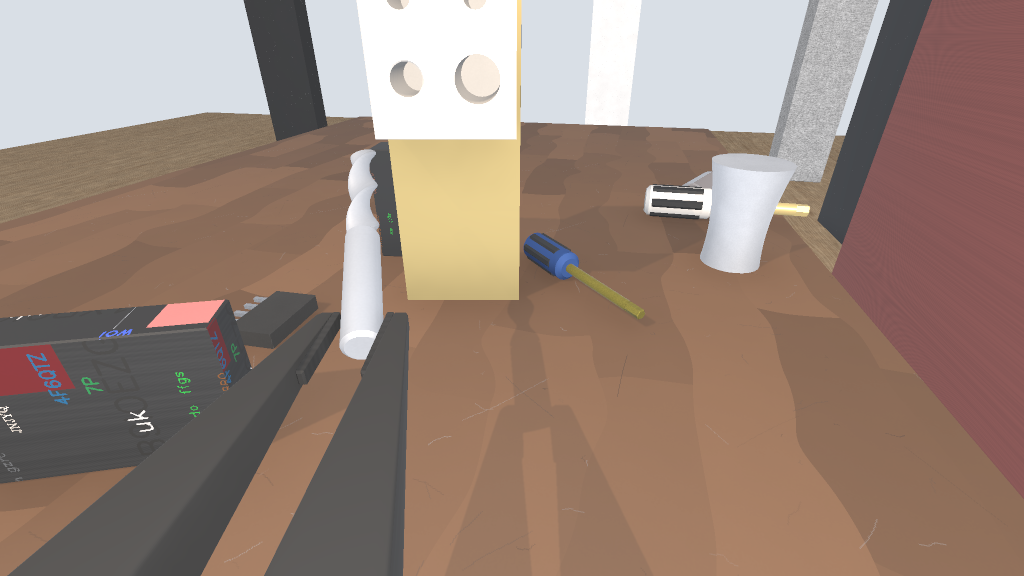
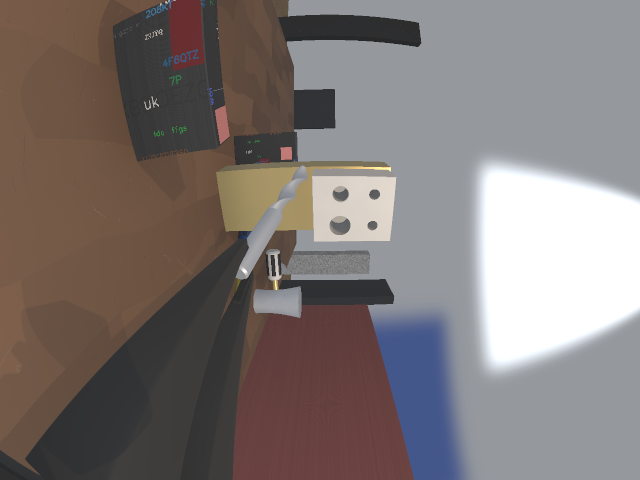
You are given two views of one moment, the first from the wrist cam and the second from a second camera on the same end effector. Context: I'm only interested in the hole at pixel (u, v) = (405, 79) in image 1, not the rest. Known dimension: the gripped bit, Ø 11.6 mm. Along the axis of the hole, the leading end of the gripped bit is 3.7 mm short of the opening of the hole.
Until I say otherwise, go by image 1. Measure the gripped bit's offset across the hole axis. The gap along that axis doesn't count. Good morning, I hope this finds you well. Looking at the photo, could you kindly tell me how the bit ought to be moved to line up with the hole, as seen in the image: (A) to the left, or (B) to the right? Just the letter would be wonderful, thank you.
B
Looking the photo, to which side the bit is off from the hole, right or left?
Left
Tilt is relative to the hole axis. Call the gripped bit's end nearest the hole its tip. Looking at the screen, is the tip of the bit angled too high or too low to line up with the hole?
Too high
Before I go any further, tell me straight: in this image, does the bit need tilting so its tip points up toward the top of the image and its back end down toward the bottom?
No
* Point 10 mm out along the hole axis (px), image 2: [341, 197]
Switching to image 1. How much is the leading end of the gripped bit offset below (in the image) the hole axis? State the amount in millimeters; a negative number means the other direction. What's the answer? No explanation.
31
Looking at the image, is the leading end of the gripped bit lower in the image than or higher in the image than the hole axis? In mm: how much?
31 mm lower
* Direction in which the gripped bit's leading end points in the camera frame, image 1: [-0.23, -0.66, 0.72]
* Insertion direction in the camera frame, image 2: [0.00, -0.48, 0.88]
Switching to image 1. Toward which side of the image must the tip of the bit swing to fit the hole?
Right
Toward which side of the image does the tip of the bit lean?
Left
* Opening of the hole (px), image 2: [340, 194]
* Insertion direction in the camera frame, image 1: [0.00, -0.48, 0.88]
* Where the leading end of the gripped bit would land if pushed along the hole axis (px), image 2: [304, 170]
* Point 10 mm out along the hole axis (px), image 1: [400, 81]
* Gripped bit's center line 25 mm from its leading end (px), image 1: [363, 183]
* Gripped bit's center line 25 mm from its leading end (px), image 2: [293, 185]
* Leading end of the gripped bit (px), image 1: [363, 155]
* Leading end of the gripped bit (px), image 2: [304, 171]
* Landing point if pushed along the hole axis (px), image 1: [365, 153]
